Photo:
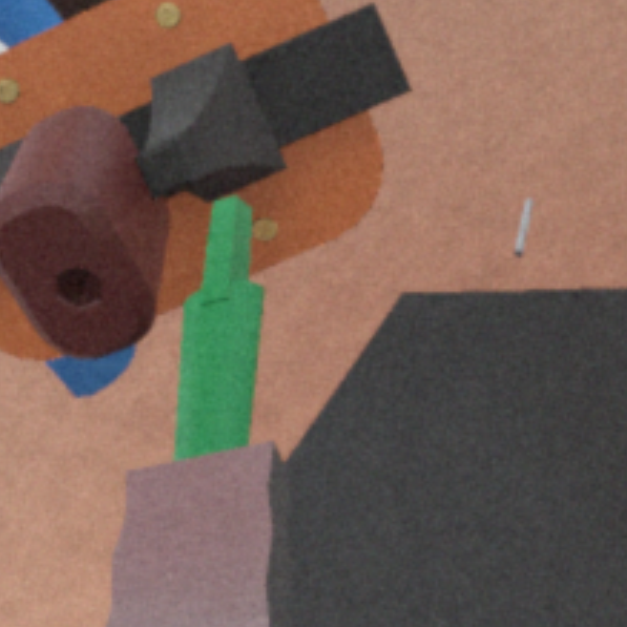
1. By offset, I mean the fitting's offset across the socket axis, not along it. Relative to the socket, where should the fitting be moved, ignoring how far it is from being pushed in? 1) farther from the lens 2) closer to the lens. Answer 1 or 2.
1
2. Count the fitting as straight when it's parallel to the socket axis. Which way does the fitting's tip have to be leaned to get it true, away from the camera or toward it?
Away
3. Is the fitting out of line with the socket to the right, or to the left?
right
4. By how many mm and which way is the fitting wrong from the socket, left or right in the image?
15.5 mm right
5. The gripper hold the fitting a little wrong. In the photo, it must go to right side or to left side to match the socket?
Left side
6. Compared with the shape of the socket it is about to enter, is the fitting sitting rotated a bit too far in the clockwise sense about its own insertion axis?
Yes
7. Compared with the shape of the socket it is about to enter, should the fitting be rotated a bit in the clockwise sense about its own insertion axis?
No
